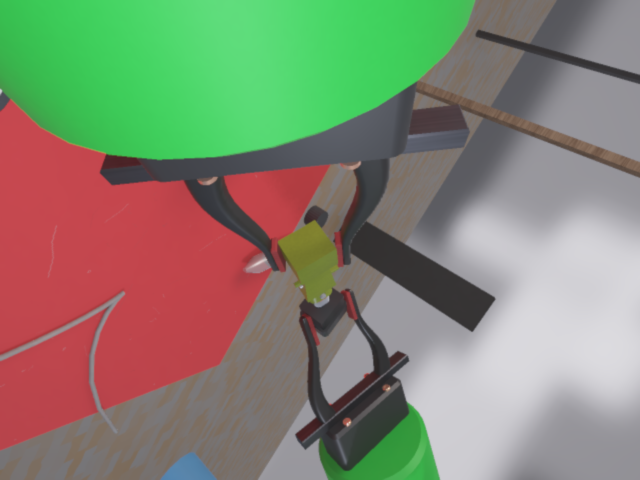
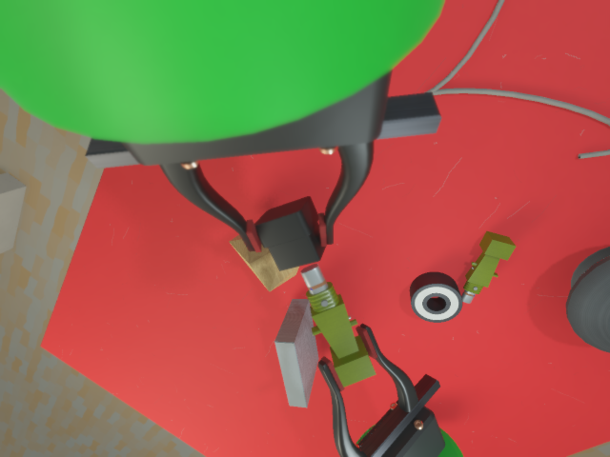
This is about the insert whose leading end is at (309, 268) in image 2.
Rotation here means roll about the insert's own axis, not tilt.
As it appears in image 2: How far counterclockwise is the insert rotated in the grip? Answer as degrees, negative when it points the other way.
-28.8
